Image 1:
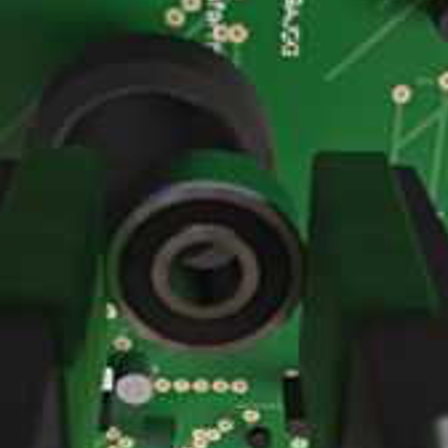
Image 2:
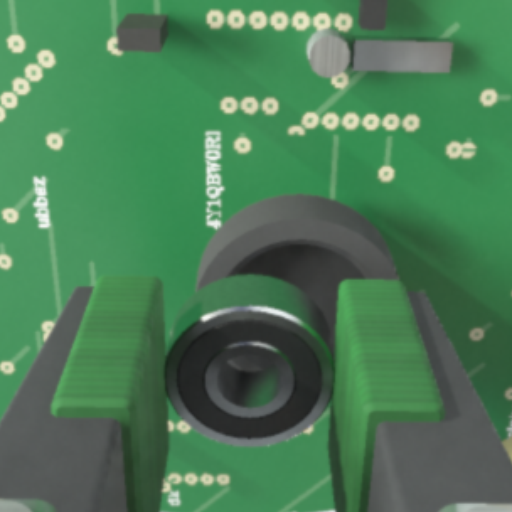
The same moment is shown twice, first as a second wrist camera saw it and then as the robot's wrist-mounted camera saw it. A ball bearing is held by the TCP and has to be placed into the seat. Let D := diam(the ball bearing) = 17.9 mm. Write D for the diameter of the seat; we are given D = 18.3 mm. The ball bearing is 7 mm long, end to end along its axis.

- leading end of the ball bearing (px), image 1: [205, 236]
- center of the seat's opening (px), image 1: [148, 179]
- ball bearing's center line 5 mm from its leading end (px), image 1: [205, 264]
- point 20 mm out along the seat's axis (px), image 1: [134, 292]
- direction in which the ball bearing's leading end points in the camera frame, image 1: [-0.02, -0.46, 0.89]
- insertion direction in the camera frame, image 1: [-0.02, -0.49, 0.87]
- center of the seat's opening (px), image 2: [299, 317]
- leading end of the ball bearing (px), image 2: [250, 346]
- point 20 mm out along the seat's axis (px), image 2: [307, 412]
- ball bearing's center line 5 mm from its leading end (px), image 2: [249, 371]
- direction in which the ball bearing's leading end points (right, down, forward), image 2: [-0.01, -0.53, 0.85]
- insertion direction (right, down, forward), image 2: [-0.02, -0.49, 0.87]
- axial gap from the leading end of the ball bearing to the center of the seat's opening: 9.0 mm
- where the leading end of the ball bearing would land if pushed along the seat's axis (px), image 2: [251, 307]
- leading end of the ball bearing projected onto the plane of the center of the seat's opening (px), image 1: [206, 191]

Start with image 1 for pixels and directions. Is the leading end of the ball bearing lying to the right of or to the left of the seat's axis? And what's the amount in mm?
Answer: 5.8 mm right

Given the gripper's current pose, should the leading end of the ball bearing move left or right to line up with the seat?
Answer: left

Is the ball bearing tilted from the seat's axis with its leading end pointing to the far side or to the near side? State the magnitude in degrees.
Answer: 2 degrees to the far side

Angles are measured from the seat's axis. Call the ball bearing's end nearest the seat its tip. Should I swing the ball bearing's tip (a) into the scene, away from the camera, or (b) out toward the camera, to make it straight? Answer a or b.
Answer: b

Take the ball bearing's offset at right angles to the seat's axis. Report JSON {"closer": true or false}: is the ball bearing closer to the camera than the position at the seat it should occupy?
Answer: {"closer": false}
